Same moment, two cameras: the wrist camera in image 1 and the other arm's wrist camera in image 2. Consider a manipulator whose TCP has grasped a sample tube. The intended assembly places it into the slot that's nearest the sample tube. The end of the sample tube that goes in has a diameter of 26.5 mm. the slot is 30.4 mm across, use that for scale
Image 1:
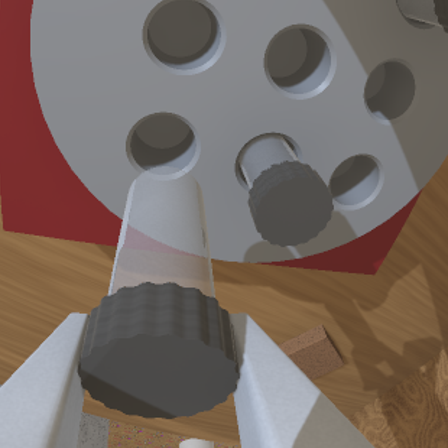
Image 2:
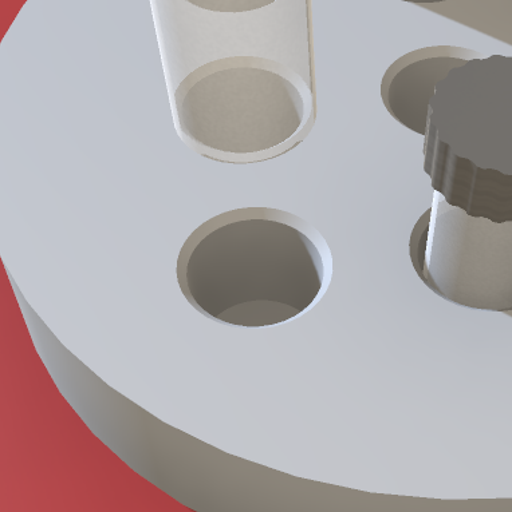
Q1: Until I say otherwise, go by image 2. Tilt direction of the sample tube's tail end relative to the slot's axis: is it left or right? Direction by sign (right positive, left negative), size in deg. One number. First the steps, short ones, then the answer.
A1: Tip at x=245, y=116
20 mm back along its center line: x=234, y=27
If it were straight, that would be at x=239, y=29
The difference has a component of 4.8 px left
At about 5.89 px/mm, that's 4.8 / 5.89 = 0.8 mm
Its tail end leans asin(0.8 / 20) = 2° that way, so its tip points right
So: -2

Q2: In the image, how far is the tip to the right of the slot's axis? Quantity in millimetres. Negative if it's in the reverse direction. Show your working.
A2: Tip at x=245, y=116, slot at x=254, y=265
Gap along the axis ≈ 44.1 mm
Pushed straight in, it lands at x=255, y=265
Its miss has a component of 1.1 px right
Scale that way ≈ 4.56 px/mm
Offset = 1.1 / 4.56 = 0.2 mm
So: 0.2
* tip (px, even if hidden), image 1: x=165, y=198
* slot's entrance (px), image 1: x=163, y=147
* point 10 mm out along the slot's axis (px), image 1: x=163, y=157
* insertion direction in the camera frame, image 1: [0.00, -0.57, 0.82]
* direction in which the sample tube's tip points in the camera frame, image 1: [0.03, -0.54, 0.84]
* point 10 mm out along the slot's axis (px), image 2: x=252, y=235
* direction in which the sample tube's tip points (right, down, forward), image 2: [0.02, 0.57, 0.82]
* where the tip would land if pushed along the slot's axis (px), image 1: x=163, y=147

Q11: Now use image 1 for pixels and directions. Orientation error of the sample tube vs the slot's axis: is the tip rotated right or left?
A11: right
